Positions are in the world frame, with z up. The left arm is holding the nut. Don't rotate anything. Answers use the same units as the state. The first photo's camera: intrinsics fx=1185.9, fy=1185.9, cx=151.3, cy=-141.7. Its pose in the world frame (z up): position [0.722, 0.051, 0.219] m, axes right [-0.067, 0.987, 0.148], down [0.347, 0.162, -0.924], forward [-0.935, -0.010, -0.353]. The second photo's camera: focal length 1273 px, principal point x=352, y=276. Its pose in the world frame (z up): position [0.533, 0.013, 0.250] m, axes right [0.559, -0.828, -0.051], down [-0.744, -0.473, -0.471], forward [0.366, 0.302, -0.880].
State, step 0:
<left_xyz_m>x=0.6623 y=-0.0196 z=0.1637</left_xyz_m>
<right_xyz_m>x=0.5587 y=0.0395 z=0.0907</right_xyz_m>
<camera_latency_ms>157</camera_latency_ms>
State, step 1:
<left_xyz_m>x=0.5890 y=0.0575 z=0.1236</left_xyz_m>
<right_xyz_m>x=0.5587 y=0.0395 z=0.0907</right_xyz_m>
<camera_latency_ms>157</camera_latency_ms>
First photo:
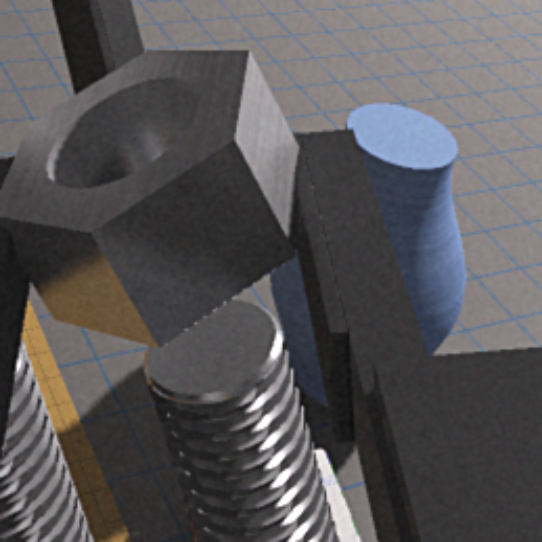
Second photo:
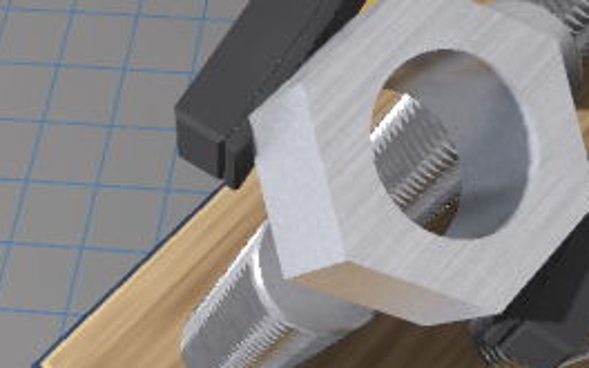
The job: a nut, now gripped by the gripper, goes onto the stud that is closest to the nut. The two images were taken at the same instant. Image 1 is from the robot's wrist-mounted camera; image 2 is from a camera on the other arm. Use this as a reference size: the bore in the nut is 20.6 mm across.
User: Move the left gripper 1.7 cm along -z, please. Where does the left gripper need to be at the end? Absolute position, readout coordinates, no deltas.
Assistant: x=0.5890 y=0.0575 z=0.1066
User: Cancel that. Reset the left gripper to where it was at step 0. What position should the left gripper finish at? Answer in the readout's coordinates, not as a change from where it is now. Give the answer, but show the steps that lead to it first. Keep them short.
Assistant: Now at x=0.5890 y=0.0575 z=0.1236
Move by x=0.0733 y=-0.0771 z=0.0401
x: 0.5890 + 0.0733 = 0.6623
y: 0.0575 - 0.0771 = -0.0196
z: 0.1236 + 0.0401 = 0.1637
So: x=0.6623 y=-0.0196 z=0.1637
